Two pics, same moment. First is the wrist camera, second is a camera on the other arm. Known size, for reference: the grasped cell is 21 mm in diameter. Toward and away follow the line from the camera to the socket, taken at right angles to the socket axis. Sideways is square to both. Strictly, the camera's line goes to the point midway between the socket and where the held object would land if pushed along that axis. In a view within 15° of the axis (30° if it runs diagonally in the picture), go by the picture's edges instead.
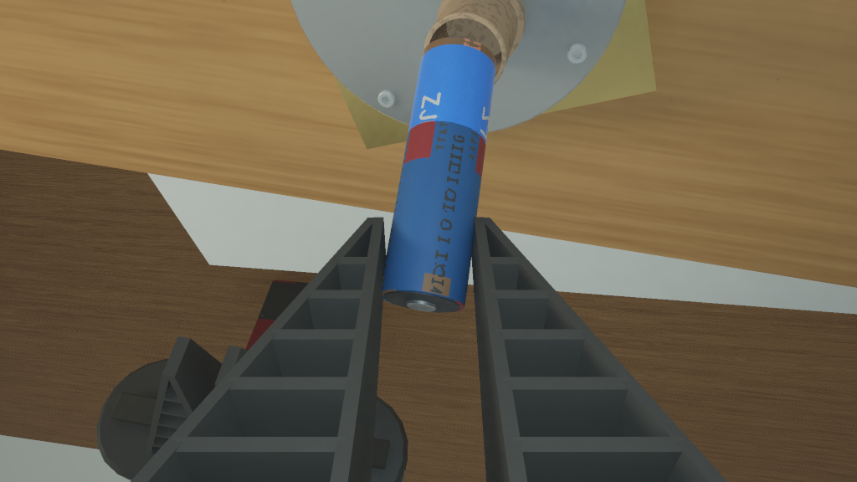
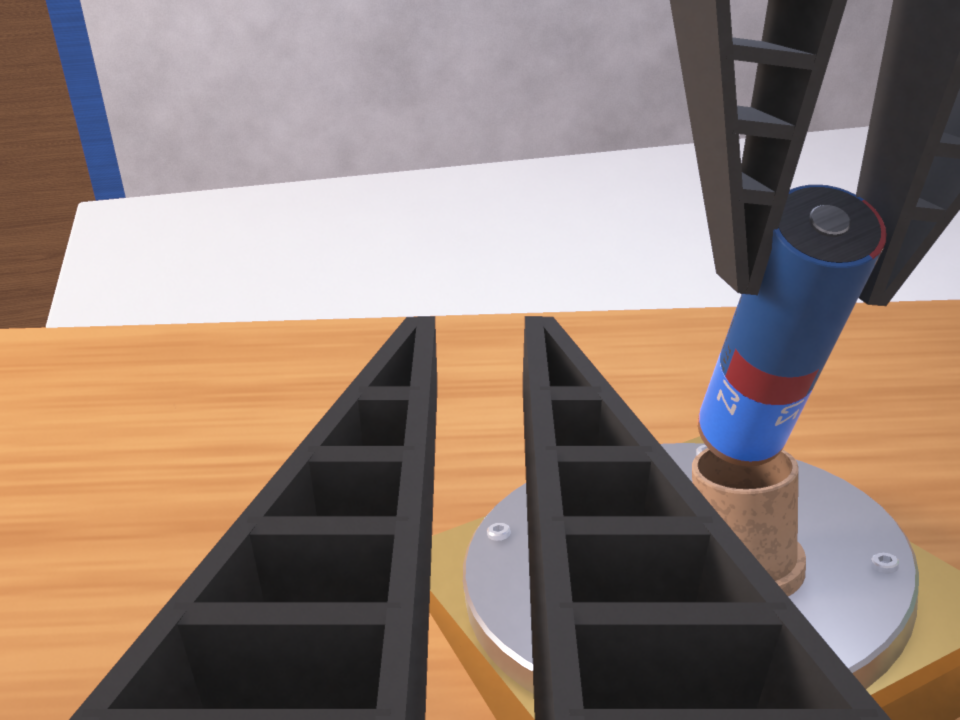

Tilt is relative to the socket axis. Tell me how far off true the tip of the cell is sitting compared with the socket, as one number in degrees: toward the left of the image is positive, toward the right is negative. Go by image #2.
13°
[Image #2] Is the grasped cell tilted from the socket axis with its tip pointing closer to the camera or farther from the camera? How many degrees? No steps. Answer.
28° farther
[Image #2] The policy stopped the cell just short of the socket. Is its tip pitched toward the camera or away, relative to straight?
Its tip is pitched away from the camera.
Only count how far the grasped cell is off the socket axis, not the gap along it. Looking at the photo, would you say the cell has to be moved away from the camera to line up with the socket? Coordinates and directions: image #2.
No
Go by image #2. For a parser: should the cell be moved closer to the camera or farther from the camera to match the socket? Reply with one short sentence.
It should be moved closer to the camera.
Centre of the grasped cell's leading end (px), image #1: (459, 60)
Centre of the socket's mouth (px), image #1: (464, 56)
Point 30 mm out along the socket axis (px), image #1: (441, 102)
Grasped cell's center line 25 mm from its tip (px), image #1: (447, 139)
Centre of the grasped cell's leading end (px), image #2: (741, 428)
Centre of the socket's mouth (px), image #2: (744, 465)
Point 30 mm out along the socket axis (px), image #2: (743, 350)
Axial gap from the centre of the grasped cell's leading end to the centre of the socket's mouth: 9 mm
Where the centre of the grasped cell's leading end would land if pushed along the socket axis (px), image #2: (741, 460)
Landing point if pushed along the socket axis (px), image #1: (465, 48)
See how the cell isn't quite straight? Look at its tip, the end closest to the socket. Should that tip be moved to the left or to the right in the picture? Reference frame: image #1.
Right
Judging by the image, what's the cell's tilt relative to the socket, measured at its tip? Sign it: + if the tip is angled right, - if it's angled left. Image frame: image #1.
-15°
